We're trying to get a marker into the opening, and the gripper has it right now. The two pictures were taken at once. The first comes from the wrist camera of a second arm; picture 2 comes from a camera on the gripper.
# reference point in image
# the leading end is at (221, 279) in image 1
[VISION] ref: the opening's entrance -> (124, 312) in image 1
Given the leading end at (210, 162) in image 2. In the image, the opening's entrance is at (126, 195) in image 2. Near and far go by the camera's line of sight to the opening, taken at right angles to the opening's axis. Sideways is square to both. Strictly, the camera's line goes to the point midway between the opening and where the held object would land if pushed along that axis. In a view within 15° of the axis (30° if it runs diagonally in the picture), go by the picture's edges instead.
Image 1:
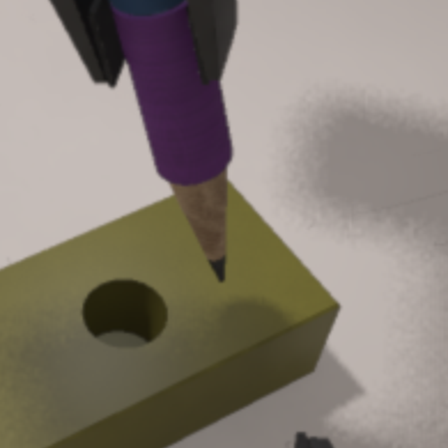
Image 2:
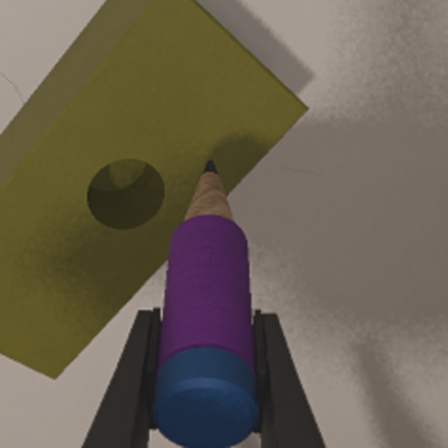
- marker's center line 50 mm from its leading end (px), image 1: (184, 118)
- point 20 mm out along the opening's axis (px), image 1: (130, 260)
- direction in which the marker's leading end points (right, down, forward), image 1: [0.27, 0.57, 0.78]
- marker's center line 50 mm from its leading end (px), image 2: (207, 277)
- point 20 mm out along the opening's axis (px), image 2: (141, 232)
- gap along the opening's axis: 8 mm
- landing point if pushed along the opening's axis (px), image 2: (201, 149)
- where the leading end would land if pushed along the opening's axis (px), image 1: (217, 299)
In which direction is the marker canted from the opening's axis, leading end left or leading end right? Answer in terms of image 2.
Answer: right
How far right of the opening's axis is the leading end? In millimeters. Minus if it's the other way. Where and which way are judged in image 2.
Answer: 23
